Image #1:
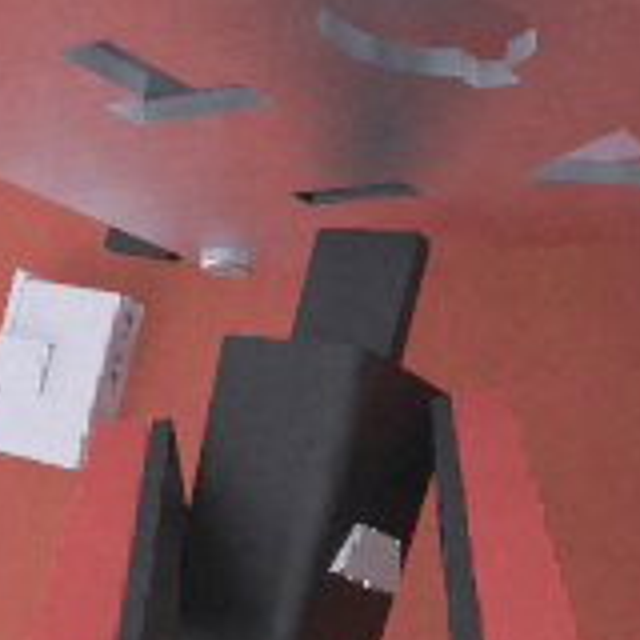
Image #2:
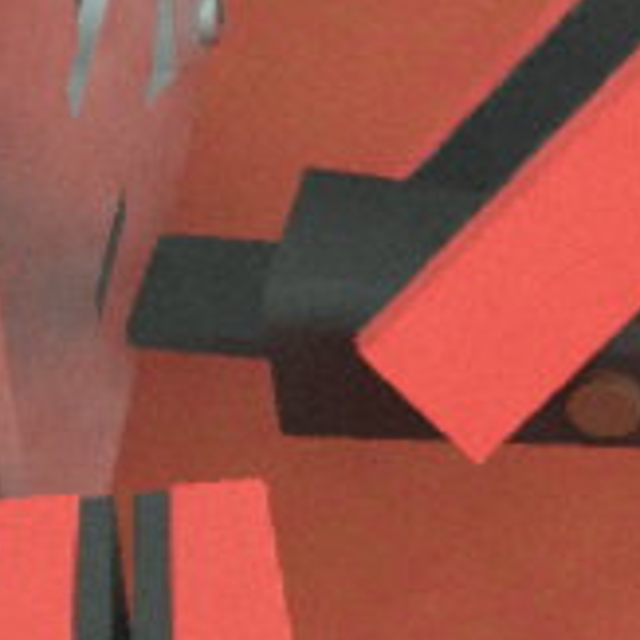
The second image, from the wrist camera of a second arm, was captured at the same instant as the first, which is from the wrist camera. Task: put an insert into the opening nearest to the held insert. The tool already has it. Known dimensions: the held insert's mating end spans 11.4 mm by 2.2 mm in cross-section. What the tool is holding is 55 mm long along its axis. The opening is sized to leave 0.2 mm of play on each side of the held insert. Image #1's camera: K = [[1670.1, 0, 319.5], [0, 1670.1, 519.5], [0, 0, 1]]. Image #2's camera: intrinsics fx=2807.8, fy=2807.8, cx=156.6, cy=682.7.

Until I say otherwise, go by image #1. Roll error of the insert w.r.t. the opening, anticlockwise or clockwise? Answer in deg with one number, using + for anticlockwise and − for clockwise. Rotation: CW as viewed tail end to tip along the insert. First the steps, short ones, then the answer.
Across its tip, its midline runs from [326, 232] to [423, 234]
Matched to the opening, that would run from [327, 232] to [422, 234]
So it's rolled about 2° clockwise
Answer: -2

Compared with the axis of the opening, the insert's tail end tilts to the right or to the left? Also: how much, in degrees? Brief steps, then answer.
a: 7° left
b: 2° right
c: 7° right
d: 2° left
Tip at [374, 233]
30 mm back along its center line: [293, 551]
If it were straight, that would be at [334, 559]
The difference has a component of 41.8 px to the left
At about 11.24 px/mm, that's 41.8 / 11.24 = 3.7 mm
Its tail end leans asin(3.7 / 30) = 7° that way, so its tip points to the right
Answer: a

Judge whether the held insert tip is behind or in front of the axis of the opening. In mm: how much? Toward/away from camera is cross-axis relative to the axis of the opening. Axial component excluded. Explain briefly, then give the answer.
Image #1: tip at [374, 233], opening at [355, 193]
Image #2: tip at [143, 289], opening at [111, 252]
Let g be the gap along the axis, d the offset away from image #1's camera, and s the offset to the right in image #1
s ≈ 2.1 mm
In image #1 it looks 3.3 mm out along the axis: 0.96 g + 0.29 d = 3.3
In image #2 it looks 2.8 mm across the axis (down is positive): 0.99 d - 0.15 s = 2.8
Solving: g = 2.5 mm, d = 3.1 mm
Answer: behind, 3.1 mm

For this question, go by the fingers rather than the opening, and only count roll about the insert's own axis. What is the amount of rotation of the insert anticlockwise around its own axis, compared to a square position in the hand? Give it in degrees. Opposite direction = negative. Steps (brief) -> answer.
Across its tip, its midline runs from [326, 232] to [423, 234]
Square in the fingers, that would run from [316, 220] to [431, 246]
So it's rolled about 31° anticlockwise
Answer: +31
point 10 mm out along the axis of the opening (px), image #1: [342, 302]
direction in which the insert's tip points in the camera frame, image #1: [0.24, -0.96, 0.12]
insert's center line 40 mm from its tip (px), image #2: [628, 330]
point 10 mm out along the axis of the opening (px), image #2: [232, 262]
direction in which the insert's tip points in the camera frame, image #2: [-0.96, -0.12, 0.27]
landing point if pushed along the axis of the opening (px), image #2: [114, 286]
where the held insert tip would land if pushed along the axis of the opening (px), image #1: [377, 206]
